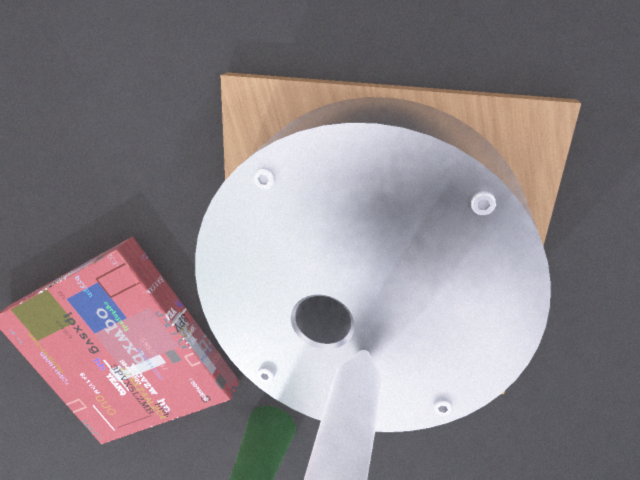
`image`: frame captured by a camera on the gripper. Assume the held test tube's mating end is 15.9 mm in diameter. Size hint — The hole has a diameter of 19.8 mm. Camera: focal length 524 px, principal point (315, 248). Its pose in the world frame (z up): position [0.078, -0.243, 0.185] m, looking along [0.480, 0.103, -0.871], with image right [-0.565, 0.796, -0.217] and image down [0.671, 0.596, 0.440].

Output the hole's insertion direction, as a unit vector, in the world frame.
[0.00, 0.00, -1.00]

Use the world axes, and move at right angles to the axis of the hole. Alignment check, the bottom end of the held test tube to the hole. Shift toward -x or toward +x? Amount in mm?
0.3 mm -x

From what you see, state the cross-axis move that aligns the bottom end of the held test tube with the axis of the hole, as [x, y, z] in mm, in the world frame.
[-0.3, -18.7, 0.0]

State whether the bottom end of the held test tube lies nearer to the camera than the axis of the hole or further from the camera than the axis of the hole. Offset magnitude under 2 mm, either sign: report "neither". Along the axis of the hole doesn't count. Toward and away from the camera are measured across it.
further

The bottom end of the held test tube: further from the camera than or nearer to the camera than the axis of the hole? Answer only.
further

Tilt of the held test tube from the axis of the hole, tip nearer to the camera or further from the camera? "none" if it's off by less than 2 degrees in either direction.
none

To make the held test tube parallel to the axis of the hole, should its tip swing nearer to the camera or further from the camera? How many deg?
0 degrees

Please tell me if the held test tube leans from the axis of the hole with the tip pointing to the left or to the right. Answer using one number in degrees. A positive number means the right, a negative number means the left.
0

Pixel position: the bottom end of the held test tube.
(364, 354)

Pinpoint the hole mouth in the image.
(322, 322)

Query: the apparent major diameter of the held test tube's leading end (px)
11

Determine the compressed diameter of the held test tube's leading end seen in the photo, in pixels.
9

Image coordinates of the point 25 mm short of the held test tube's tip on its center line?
(352, 404)

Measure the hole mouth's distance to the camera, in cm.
18.2 cm

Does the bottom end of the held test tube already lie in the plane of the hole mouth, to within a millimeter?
yes

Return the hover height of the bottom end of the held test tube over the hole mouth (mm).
0.1

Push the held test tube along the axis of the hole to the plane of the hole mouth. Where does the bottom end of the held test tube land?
(364, 354)
